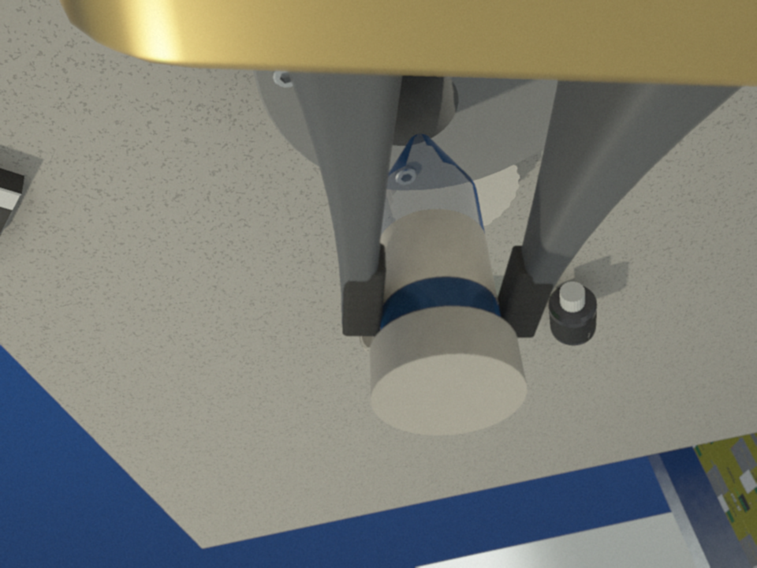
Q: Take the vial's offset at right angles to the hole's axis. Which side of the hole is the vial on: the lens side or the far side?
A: the far side
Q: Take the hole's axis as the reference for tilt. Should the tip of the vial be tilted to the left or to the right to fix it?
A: The tip should be tilted to the left.
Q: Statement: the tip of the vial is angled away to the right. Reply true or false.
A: true
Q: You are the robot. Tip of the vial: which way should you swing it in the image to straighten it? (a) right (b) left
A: b
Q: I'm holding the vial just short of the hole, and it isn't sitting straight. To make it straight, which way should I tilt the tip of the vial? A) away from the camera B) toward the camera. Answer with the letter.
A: B
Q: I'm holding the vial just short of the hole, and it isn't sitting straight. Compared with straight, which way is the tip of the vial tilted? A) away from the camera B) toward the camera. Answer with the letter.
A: A
